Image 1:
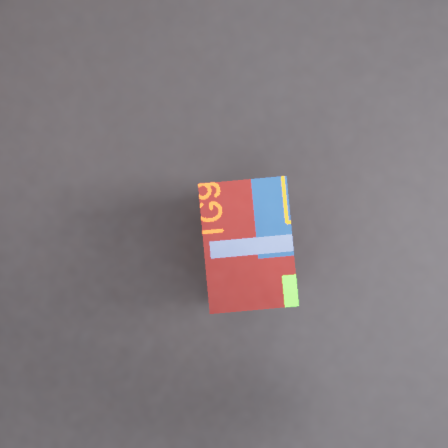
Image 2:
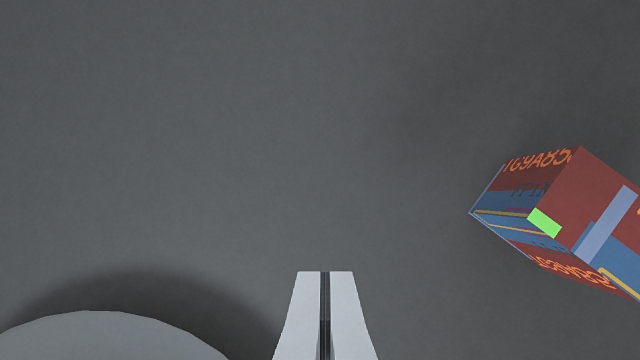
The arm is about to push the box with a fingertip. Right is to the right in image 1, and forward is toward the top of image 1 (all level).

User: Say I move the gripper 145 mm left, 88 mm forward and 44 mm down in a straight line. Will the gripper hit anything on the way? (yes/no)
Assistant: yes
